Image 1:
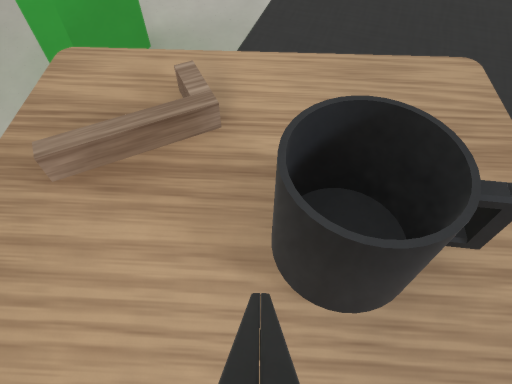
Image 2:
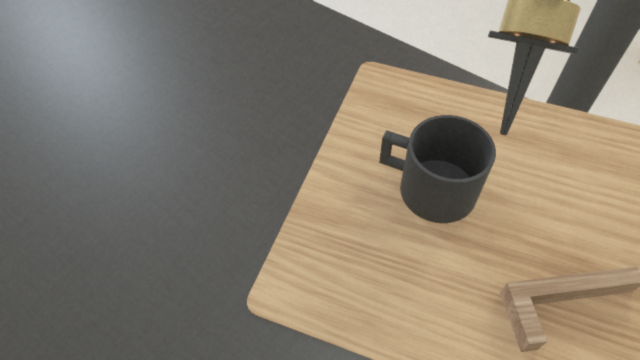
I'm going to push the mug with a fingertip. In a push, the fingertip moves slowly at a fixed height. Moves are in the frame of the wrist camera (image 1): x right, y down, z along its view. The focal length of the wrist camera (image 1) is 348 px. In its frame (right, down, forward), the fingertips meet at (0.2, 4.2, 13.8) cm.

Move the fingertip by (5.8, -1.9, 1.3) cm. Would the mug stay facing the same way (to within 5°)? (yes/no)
no
